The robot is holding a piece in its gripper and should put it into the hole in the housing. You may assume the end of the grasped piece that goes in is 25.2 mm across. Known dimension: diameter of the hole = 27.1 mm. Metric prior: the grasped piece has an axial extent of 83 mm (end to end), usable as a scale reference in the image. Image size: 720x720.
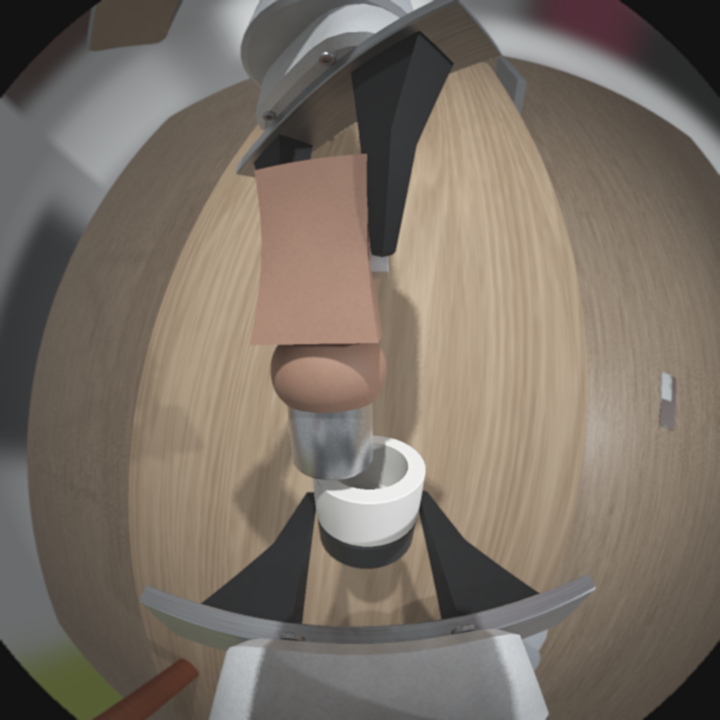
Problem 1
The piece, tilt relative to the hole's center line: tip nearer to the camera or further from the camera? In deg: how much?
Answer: nearer, 8°
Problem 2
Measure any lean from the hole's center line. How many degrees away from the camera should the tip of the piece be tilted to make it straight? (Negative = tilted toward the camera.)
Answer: 8°
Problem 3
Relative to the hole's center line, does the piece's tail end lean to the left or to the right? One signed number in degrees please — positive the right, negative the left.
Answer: -1
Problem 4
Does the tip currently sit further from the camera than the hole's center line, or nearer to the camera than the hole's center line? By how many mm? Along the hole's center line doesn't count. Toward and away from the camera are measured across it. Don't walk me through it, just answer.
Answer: nearer, 5 mm
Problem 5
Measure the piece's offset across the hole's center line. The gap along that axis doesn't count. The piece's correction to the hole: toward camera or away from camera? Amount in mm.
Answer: Away from camera, 5 mm.
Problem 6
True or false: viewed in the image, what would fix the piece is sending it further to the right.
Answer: True
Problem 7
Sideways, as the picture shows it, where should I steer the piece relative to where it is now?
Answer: Further right
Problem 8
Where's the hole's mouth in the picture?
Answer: (368, 463)
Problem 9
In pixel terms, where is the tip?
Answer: (332, 460)
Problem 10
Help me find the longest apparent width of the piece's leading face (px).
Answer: 76 px
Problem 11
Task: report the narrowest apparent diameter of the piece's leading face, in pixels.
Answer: 36 px
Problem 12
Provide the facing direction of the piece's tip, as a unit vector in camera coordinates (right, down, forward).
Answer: [0.02, 0.99, 0.17]
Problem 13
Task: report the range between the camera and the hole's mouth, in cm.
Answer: 9.7 cm
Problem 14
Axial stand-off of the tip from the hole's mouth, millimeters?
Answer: 5 mm
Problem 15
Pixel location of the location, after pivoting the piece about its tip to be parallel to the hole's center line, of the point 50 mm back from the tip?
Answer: (328, 295)
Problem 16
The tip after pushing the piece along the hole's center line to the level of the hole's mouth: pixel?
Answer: (333, 472)
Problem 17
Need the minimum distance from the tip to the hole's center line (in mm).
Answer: 13 mm
